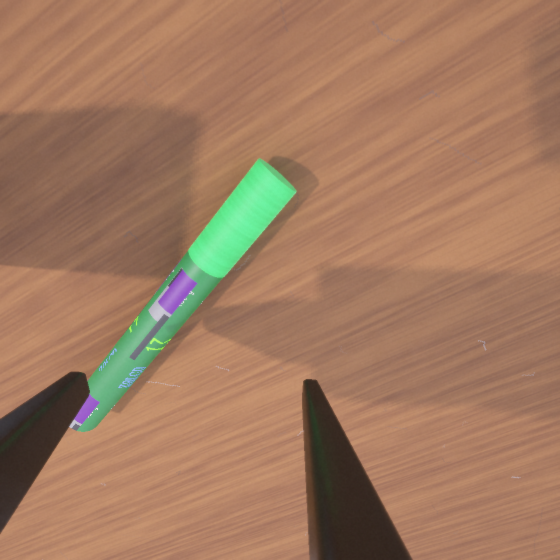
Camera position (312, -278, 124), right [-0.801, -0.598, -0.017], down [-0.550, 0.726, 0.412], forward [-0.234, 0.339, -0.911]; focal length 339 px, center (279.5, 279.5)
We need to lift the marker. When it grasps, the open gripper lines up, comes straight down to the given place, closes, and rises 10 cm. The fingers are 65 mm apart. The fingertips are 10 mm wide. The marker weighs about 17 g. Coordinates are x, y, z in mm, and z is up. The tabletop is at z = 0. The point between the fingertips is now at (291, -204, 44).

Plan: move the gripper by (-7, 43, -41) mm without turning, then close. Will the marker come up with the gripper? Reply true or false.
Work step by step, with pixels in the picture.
Open fingertips: (111, 387) and (252, 391)
Their height above the table: 3 mm
Way in: a finger hits the marker at (90, 408).
Answer: false

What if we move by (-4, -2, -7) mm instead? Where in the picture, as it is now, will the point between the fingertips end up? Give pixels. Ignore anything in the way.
(212, 373)
